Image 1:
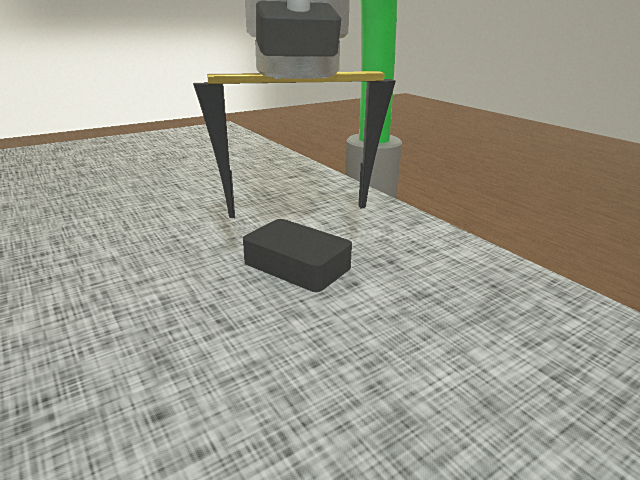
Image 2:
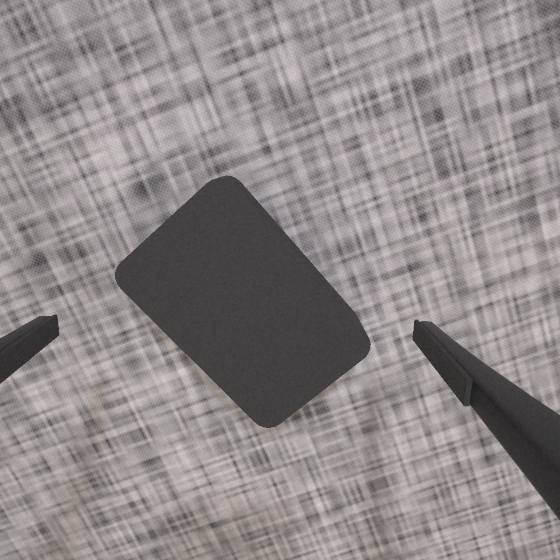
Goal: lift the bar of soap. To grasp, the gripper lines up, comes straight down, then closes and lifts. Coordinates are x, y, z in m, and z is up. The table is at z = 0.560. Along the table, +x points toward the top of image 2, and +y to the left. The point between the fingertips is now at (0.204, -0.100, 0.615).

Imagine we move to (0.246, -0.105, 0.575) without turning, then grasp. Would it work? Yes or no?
No
